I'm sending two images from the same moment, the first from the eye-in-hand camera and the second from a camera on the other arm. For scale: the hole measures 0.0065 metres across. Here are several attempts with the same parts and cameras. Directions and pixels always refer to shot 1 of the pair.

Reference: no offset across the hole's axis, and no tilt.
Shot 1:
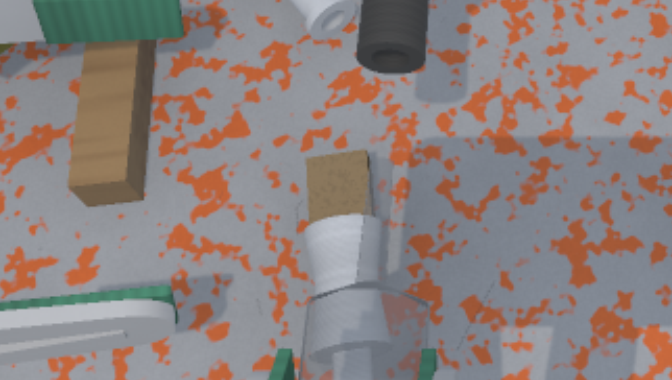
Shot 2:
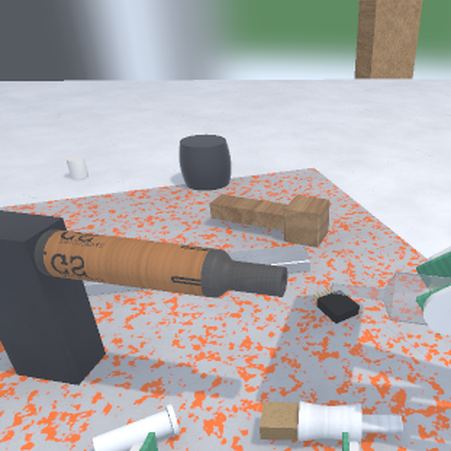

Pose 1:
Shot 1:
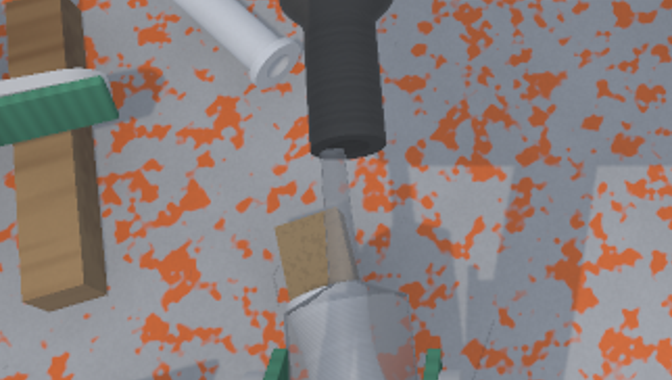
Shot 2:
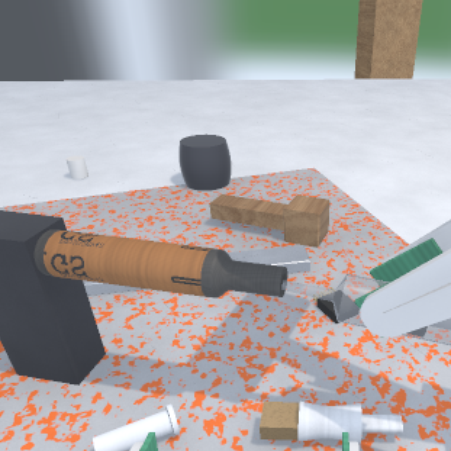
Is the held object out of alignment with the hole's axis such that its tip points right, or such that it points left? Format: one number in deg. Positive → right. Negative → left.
-1
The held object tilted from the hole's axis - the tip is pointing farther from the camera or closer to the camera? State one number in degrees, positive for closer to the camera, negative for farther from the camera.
6

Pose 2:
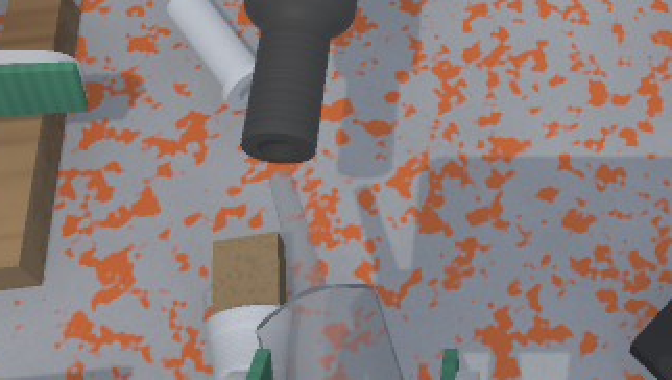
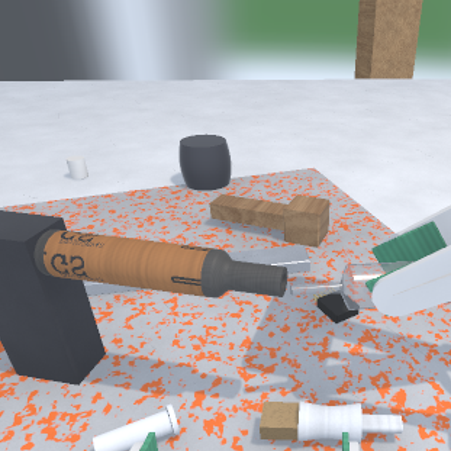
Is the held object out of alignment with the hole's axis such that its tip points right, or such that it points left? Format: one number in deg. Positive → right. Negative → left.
-21

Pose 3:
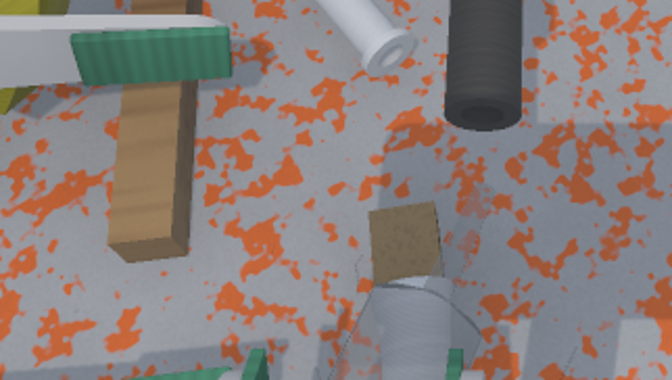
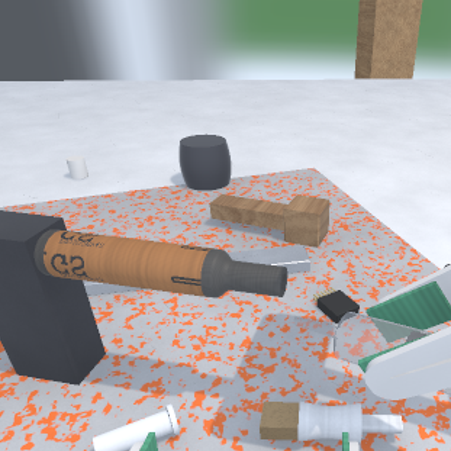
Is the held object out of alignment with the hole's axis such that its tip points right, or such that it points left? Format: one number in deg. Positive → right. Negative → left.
21
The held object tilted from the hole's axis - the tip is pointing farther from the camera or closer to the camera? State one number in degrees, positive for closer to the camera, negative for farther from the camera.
-7

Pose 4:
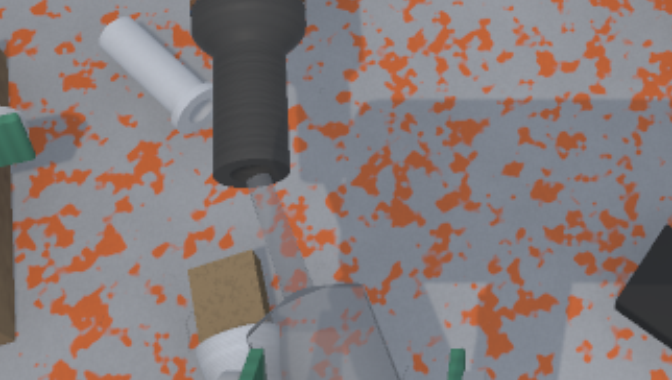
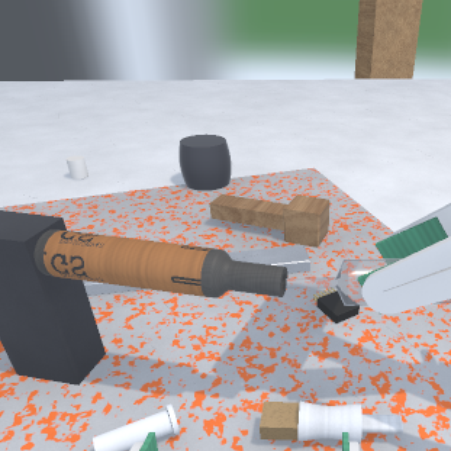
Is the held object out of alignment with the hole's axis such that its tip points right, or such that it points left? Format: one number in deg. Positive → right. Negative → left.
-17

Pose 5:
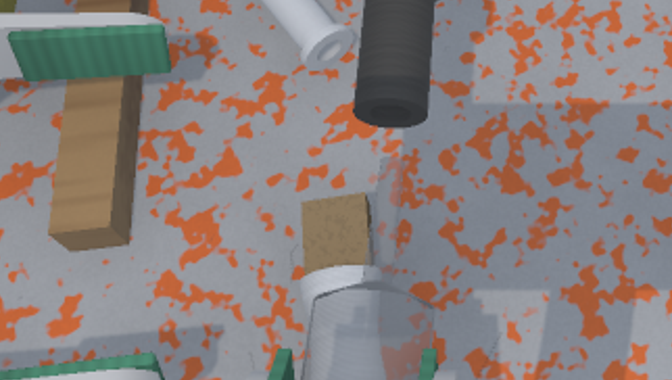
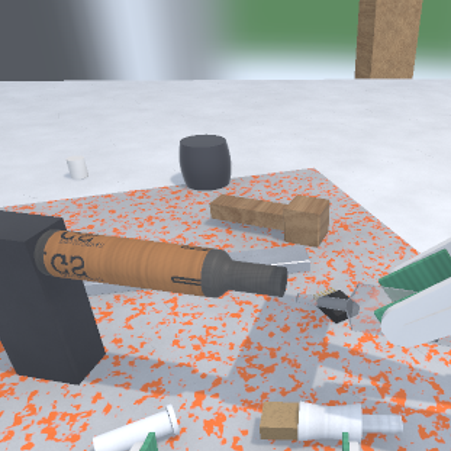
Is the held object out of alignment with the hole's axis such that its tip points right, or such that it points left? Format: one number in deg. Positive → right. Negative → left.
2
